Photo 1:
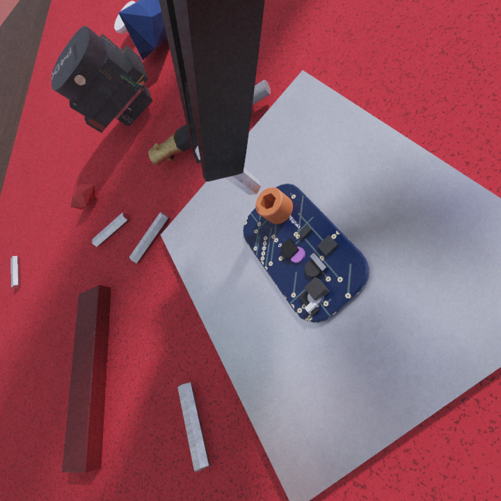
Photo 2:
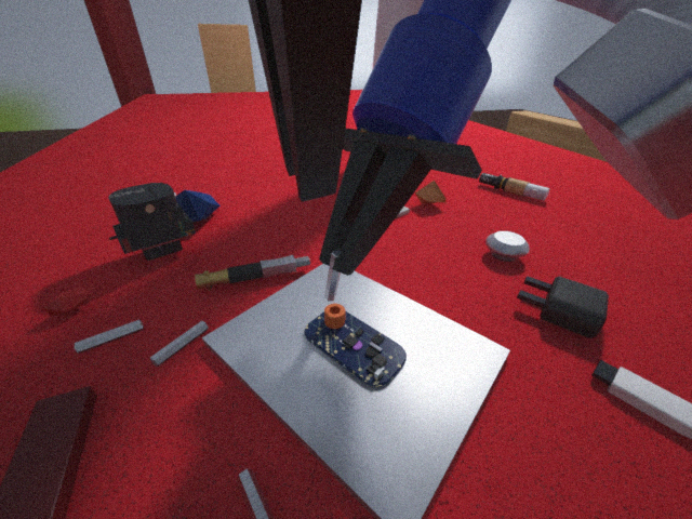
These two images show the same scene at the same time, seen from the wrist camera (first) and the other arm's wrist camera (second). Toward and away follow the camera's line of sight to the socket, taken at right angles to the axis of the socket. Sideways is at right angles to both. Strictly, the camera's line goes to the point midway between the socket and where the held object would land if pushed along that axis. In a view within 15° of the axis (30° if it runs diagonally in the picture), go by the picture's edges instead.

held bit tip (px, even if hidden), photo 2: (329, 298)
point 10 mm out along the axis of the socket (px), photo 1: (255, 192)
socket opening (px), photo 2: (334, 310)
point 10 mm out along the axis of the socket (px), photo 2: (334, 298)
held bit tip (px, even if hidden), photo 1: (253, 187)
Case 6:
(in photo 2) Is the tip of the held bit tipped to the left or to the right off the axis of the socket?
left
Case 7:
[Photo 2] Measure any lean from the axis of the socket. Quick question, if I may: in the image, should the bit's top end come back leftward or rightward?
It should come back 8° leftward.
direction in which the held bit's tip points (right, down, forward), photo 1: [0.47, 0.20, 0.86]
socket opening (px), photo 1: (267, 201)
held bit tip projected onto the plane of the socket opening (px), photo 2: (329, 306)
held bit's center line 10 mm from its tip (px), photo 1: (242, 178)
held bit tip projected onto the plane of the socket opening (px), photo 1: (263, 194)
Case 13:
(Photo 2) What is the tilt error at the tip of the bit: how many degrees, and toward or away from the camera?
4° away from the camera
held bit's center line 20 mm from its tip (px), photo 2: (334, 275)
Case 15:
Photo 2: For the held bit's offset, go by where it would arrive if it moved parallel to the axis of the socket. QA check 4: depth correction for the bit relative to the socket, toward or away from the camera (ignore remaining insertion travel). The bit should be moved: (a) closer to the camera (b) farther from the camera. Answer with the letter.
a
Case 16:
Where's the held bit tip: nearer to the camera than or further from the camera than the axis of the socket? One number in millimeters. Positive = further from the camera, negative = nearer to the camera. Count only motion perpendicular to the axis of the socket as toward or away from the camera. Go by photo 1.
5
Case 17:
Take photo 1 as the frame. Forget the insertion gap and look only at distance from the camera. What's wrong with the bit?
Too far from the camera.
